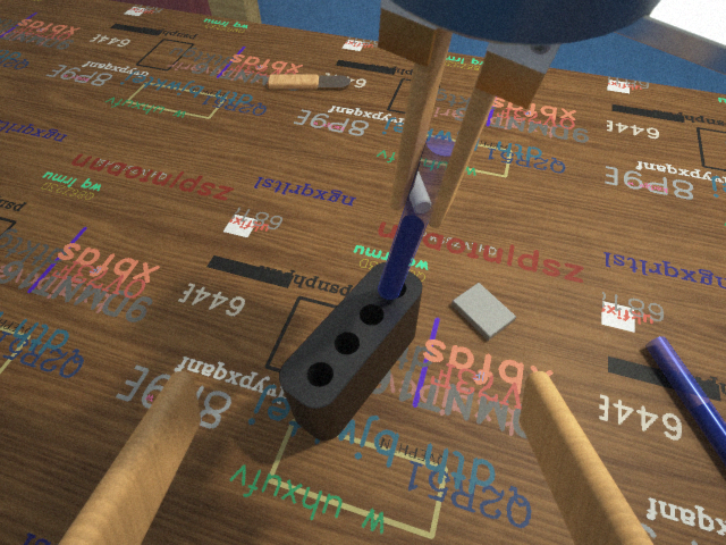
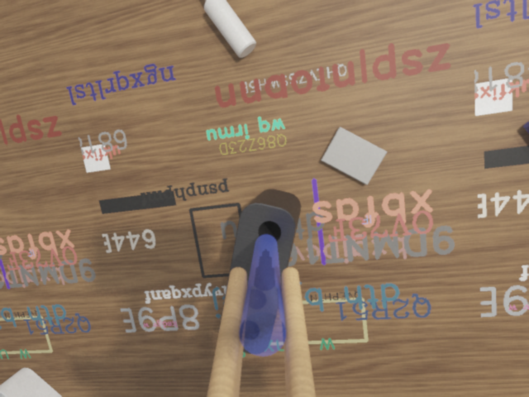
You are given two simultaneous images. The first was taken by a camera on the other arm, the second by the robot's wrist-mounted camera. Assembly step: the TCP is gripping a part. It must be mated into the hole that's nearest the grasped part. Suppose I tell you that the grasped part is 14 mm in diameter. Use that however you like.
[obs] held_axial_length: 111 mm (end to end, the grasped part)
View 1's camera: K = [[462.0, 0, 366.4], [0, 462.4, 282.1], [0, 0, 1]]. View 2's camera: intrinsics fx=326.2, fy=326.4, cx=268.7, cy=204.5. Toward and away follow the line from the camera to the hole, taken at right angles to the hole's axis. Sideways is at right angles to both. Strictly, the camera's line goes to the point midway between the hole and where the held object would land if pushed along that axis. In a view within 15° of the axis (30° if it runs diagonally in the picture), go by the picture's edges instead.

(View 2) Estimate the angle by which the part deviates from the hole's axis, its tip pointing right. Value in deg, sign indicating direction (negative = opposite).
-6
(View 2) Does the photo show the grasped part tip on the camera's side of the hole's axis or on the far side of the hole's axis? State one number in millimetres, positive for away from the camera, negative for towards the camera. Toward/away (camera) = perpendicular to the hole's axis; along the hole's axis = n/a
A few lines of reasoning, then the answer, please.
View 2: tip at [266, 244], hole at [269, 232]
View 1: tip at [388, 291], hole at [394, 288]
Let g be the gap along the axis, d the offset away from view 2's camera, and s the offset to the right in view 2
s ≈ 1.8 mm
In view 2 it looks 8.1 mm out along the axis: 0.32 g + 0.95 d - 0.01 s = 8.1
In view 1 it looks -2.1 mm out along the axis: 0.57 g - 0.56 d - 0.6 s = -2.1
Solving: g = 5.0 mm, d = 6.9 mm
Final answer: +6.9
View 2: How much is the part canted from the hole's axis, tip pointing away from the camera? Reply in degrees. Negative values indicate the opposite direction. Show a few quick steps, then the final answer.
Tip at [266, 244]
50 mm back along its center line: [265, 269]
If it were straight, that would be at [249, 277]
The difference has a component of 14.1 px towards the camera
At about 1.89 px/mm, that's 14.1 / 1.89 = 7.5 mm
Its back end leans asin(7.5 / 50) = 9° that way, so its tip points away from the camera
Final answer: +9
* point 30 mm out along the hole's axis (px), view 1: [396, 259]
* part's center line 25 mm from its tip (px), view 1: [397, 266]
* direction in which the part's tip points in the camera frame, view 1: [-0.17, 0.58, 0.80]
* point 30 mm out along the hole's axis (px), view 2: [261, 247]
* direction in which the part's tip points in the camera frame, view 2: [0.00, -0.12, 0.99]
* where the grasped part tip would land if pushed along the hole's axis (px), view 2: [267, 242]
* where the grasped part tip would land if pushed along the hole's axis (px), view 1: [388, 295]
